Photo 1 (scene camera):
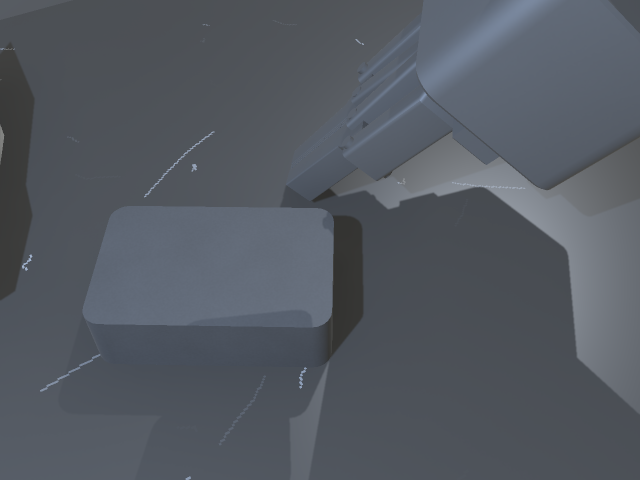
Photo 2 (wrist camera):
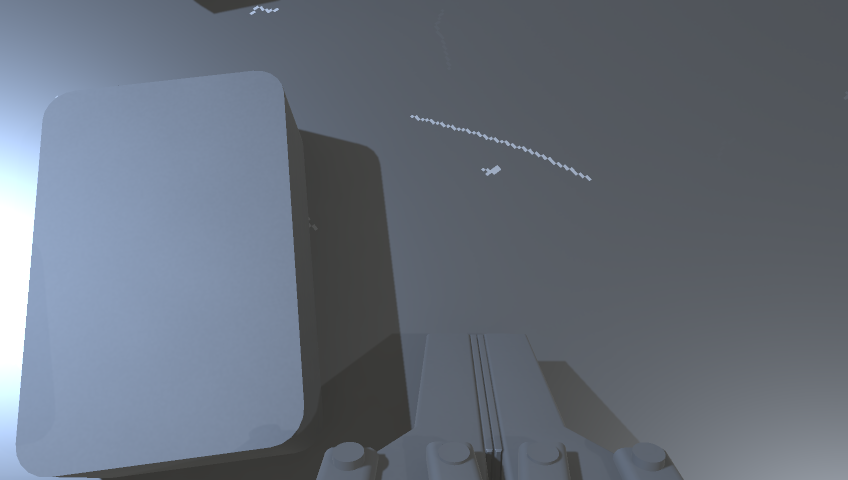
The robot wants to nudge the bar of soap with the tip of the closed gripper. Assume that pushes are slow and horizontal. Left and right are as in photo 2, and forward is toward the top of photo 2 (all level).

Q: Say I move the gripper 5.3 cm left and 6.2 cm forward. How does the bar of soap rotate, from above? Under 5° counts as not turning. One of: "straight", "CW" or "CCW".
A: CCW

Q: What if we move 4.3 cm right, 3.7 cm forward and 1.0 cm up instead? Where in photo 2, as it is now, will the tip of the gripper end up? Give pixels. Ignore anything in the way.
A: (675, 180)

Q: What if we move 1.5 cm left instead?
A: (405, 361)
